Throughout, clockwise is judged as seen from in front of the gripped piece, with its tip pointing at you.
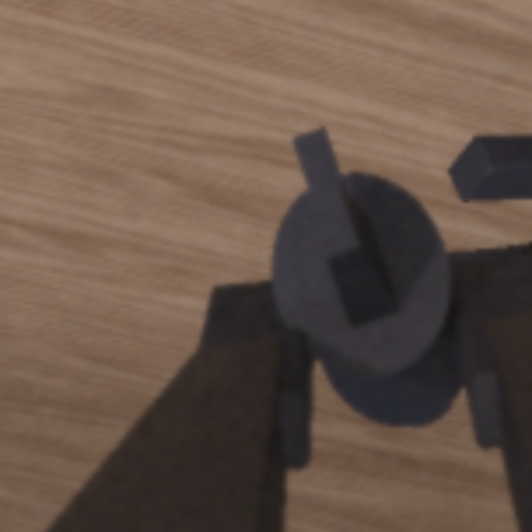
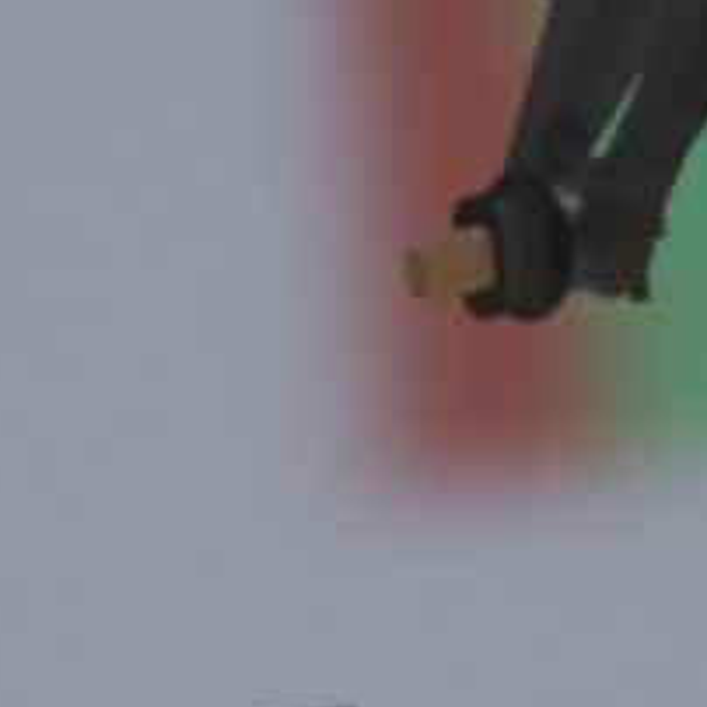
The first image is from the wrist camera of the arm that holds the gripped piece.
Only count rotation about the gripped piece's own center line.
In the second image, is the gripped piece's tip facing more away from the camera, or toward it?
Toward

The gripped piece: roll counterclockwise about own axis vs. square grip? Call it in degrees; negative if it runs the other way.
-13

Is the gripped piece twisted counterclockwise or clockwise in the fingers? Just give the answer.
Clockwise
